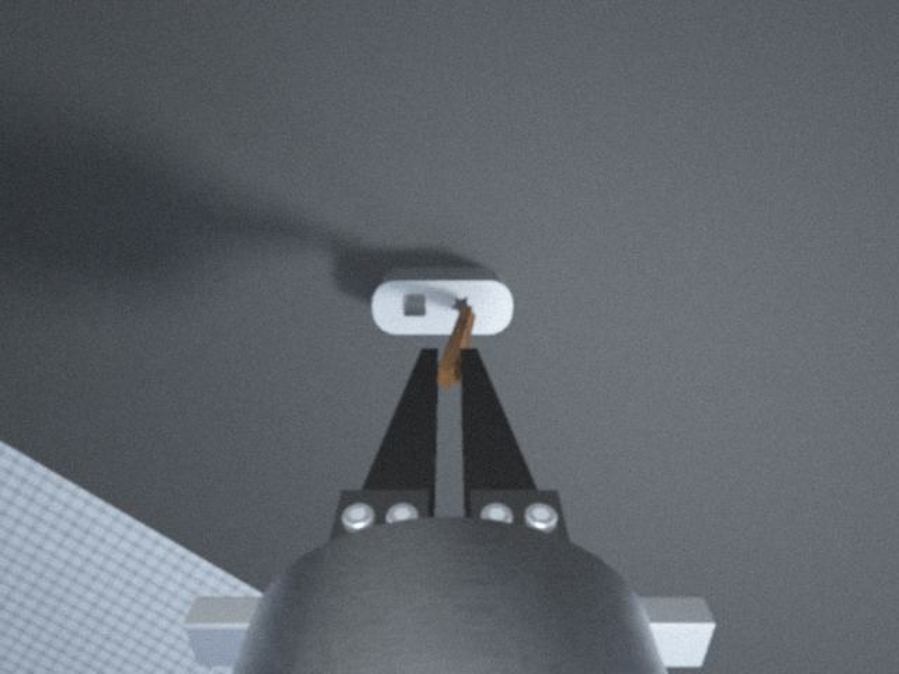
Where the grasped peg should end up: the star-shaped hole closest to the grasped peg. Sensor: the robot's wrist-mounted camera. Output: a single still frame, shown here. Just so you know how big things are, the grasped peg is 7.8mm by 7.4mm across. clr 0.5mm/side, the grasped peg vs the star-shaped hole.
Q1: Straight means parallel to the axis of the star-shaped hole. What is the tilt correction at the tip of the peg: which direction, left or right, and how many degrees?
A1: Left, 6°

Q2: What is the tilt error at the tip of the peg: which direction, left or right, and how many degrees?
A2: Right, 6°

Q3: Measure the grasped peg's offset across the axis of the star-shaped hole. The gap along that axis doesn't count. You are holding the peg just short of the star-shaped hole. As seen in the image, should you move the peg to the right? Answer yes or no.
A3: No

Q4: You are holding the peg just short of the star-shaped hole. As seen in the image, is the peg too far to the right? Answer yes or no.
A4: Yes
